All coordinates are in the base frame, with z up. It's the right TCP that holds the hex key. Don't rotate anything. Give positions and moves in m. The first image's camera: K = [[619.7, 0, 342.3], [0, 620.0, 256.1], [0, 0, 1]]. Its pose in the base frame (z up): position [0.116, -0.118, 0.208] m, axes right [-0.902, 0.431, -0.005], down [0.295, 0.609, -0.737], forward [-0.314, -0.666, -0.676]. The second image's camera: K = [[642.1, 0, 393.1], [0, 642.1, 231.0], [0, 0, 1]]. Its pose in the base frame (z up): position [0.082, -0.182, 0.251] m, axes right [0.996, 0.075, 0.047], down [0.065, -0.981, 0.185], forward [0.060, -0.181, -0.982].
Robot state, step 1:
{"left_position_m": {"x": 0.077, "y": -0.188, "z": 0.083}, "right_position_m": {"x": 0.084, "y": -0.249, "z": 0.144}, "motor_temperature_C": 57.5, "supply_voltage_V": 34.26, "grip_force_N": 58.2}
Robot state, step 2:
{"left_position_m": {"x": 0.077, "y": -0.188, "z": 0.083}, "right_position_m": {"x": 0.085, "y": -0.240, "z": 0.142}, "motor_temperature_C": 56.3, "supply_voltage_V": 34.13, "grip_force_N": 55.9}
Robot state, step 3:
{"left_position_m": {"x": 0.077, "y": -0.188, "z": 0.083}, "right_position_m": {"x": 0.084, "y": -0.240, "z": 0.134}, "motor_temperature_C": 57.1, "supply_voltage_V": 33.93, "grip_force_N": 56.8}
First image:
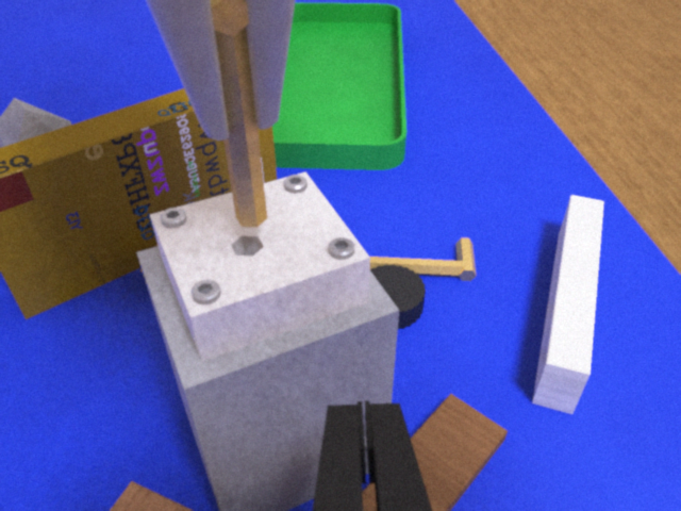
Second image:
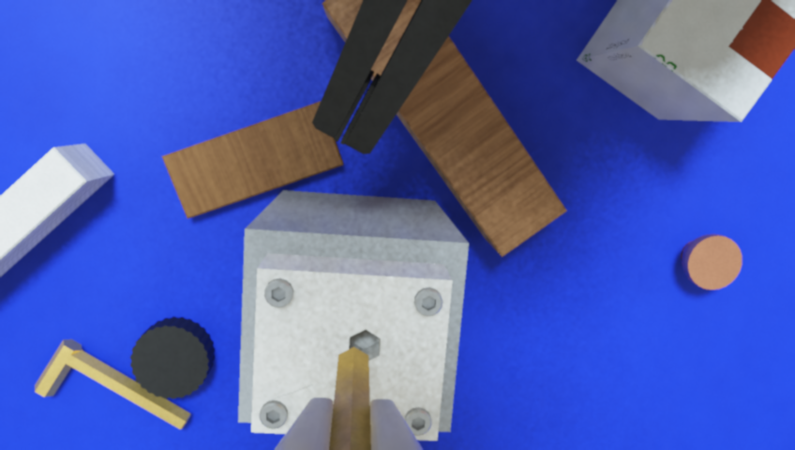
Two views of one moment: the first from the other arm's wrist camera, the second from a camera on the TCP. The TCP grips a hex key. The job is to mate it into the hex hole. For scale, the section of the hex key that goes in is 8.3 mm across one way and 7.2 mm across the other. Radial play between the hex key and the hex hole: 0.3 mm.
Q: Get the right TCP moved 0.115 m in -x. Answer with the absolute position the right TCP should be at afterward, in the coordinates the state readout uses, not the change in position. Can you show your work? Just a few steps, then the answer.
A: Now at {"x": 0.084, "y": -0.240, "z": 0.134}
Move by {"x": -0.115, "y": 0.000, "z": 0.000}
x: 0.084 - 0.115 = -0.031
y: -0.240 + 0.000 = -0.240
z: 0.134 + 0.000 = 0.134
Answer: {"x": -0.031, "y": -0.240, "z": 0.134}
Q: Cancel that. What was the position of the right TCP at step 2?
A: {"x": 0.085, "y": -0.240, "z": 0.142}
